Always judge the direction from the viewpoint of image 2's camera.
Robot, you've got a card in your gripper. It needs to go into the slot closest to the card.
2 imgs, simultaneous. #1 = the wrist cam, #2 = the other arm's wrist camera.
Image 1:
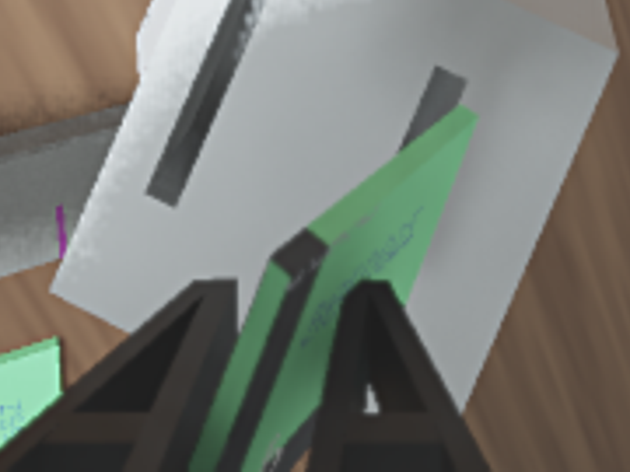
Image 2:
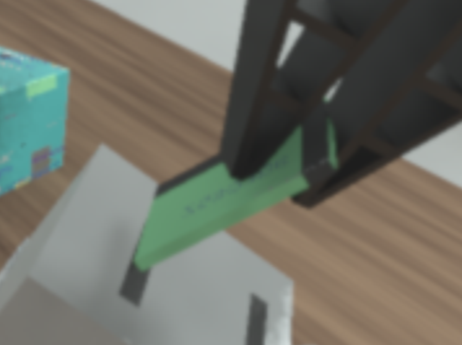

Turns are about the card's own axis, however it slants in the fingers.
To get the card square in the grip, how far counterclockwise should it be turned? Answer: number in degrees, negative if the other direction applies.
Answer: 24
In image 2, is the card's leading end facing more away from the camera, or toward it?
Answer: Away
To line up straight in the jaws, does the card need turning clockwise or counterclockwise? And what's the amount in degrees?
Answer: Counterclockwise, 24 degrees
